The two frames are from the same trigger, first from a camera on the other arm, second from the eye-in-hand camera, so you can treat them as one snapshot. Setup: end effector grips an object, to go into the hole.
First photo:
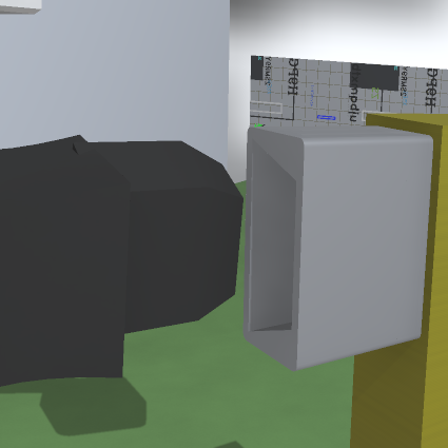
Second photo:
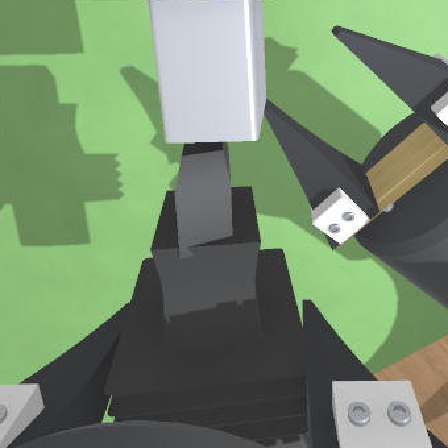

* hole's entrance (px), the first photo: [271, 246]
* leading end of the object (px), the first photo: [228, 237]
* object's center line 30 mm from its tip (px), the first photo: [59, 256]
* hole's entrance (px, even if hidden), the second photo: [224, 115]
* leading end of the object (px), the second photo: [204, 138]
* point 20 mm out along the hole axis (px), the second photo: [229, 181]
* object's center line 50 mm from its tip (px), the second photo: [212, 288]
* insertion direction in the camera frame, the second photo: [-0.04, -0.95, -0.30]
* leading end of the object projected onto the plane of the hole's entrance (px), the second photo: [202, 117]
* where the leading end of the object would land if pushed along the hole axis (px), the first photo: [256, 234]

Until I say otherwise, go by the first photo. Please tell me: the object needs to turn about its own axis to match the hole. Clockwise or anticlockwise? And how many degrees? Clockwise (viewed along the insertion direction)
anticlockwise, 9°

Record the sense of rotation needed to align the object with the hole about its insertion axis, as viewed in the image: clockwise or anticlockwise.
anticlockwise

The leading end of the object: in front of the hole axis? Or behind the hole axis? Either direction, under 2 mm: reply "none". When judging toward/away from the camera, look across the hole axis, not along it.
behind

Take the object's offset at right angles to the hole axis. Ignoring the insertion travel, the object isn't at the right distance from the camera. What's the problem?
It's too far from the camera.

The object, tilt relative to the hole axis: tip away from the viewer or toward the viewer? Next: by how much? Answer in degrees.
toward, 2°

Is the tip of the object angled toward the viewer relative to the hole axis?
yes

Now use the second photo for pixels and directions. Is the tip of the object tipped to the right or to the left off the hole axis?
right

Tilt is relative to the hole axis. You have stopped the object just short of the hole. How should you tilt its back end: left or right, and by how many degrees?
Right, 2°
